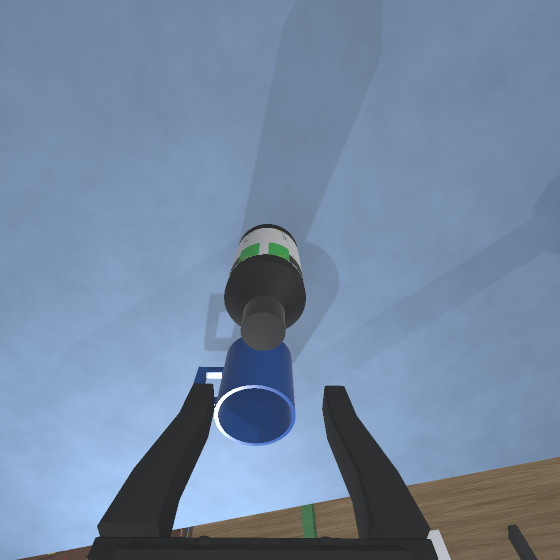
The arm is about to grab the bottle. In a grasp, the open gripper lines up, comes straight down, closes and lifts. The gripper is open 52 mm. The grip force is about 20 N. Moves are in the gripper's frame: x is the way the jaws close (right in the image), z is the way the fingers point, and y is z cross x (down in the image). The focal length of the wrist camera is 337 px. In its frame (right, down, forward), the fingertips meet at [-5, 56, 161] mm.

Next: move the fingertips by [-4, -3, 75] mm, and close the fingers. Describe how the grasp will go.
It's held firmly, and lifts cleanly.

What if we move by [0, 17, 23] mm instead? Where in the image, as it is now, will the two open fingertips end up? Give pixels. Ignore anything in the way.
[222, 390] and [315, 391]

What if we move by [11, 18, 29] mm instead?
[243, 384] and [333, 385]

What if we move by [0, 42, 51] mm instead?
[229, 389] and [308, 391]

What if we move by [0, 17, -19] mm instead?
[209, 455] and [325, 457]
